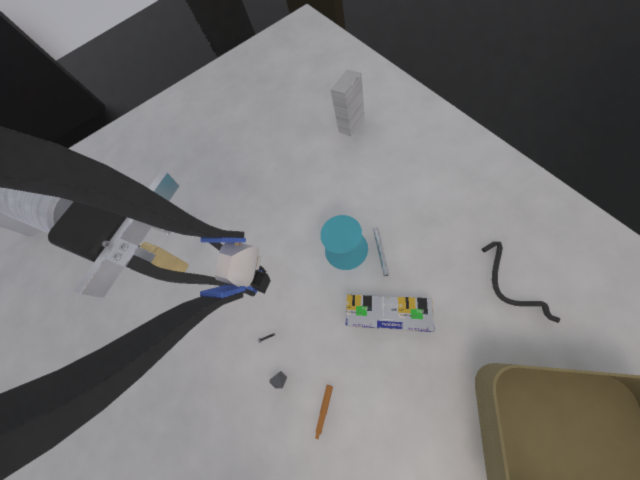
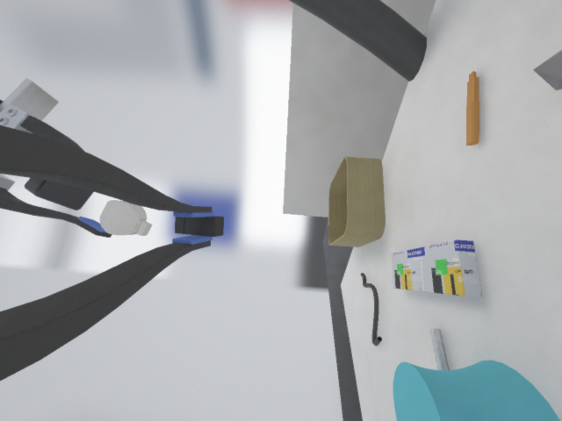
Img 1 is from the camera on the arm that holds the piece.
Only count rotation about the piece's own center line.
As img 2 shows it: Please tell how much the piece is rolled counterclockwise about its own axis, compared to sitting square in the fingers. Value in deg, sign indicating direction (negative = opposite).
+12

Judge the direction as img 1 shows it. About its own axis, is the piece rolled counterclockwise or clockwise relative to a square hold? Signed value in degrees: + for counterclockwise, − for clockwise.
-12

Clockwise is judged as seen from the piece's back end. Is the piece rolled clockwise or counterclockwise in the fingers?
Clockwise
